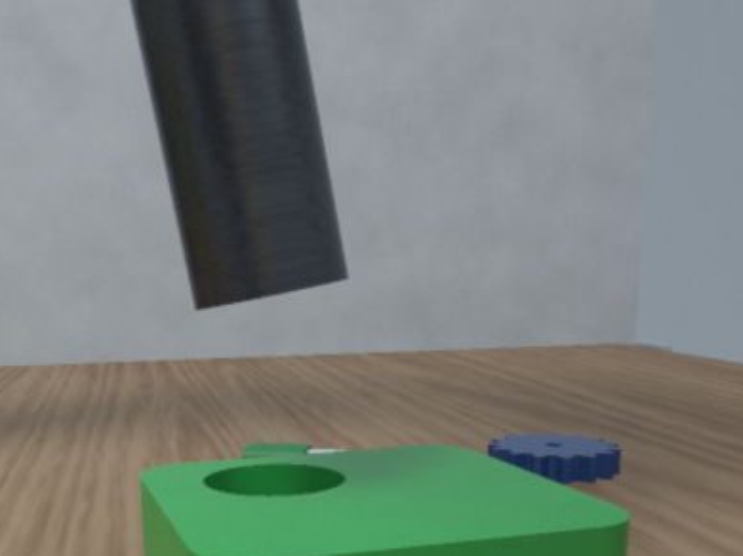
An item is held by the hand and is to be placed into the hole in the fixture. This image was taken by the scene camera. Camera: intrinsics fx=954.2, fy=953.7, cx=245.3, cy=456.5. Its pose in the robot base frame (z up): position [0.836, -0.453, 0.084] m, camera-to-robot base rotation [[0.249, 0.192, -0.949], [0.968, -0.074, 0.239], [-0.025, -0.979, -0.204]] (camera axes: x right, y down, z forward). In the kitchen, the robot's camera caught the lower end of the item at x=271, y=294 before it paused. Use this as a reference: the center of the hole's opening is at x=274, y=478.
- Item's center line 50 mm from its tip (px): x=220, y=34
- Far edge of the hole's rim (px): x=273, y=463
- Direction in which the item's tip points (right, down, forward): [0.20, 0.96, 0.18]
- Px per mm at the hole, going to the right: 4.5
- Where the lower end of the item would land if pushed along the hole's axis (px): x=275, y=492
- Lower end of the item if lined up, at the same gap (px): x=270, y=292

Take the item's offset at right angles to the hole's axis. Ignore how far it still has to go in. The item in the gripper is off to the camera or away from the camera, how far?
To the camera, 12 mm.

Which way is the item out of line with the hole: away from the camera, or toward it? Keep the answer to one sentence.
It is out of line toward the camera.

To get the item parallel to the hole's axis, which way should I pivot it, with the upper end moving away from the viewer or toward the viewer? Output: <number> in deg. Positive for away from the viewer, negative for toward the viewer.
-1

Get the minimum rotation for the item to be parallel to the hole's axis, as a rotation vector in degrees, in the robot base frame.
[-10, 4, 0]

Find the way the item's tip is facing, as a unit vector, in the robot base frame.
[0.07, 0.17, -0.98]

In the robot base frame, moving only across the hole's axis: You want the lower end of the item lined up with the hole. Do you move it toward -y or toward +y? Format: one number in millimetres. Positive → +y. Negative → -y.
3

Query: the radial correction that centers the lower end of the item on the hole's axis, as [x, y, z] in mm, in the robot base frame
[-11.6, 3.1, 0.0]
